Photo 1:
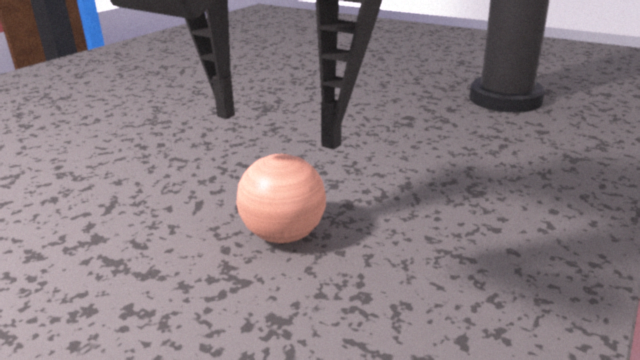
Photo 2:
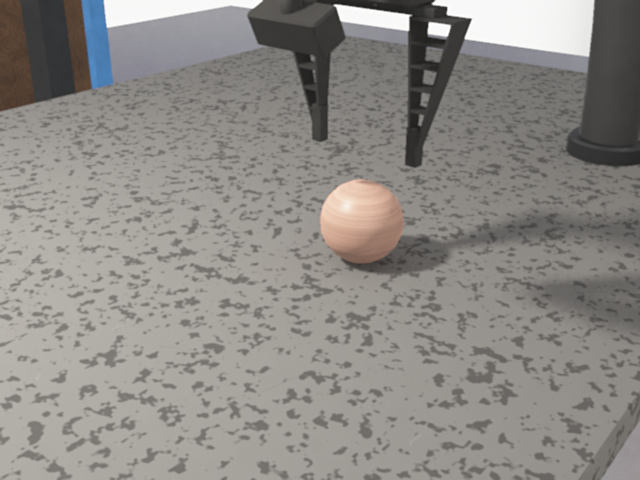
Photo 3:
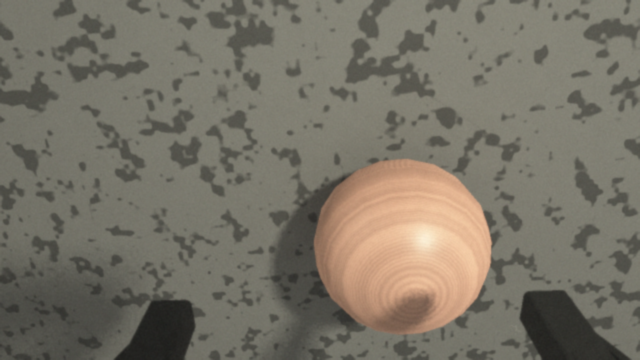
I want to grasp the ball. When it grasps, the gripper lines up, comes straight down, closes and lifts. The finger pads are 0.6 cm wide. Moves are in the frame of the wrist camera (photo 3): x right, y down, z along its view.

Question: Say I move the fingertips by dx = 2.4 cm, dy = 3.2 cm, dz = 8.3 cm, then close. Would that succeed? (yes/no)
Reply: no

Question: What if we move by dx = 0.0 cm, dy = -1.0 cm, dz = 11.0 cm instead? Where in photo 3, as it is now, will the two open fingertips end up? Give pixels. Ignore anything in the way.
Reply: (256, 226) and (421, 221)

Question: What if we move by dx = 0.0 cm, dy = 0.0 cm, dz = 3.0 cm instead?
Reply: (220, 285) and (478, 279)

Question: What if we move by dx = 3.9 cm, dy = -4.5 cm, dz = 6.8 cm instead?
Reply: (343, 146) and (547, 139)
